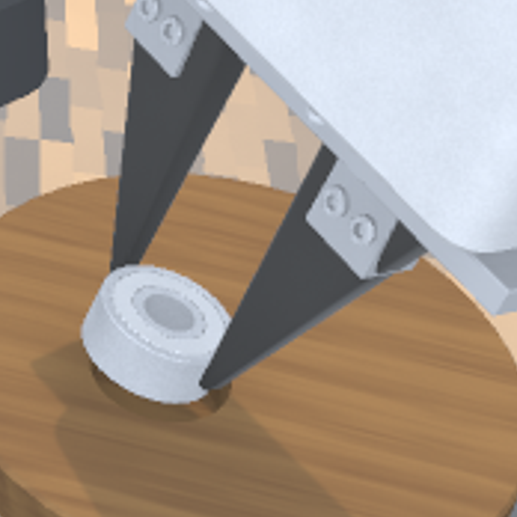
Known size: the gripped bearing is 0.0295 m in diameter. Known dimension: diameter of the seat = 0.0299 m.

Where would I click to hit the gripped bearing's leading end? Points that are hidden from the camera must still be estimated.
(148, 352)
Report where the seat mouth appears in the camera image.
(161, 371)
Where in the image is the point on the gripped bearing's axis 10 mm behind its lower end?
(167, 317)
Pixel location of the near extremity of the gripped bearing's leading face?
(138, 394)
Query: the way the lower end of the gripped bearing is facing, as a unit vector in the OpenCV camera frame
[-0.36, 0.76, 0.54]
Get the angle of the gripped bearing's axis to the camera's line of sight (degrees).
55 deg
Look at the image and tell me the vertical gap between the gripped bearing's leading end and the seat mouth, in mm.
4.5 mm
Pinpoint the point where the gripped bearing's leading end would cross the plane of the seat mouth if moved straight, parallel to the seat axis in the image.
(144, 368)
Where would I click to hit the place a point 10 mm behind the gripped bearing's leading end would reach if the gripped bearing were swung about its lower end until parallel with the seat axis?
(157, 316)
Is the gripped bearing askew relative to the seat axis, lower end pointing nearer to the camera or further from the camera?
nearer
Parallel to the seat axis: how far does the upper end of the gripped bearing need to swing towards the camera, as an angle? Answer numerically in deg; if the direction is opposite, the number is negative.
+4
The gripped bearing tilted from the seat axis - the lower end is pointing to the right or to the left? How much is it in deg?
left, 11 deg
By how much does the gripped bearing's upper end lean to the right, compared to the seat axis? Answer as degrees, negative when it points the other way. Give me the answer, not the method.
+11
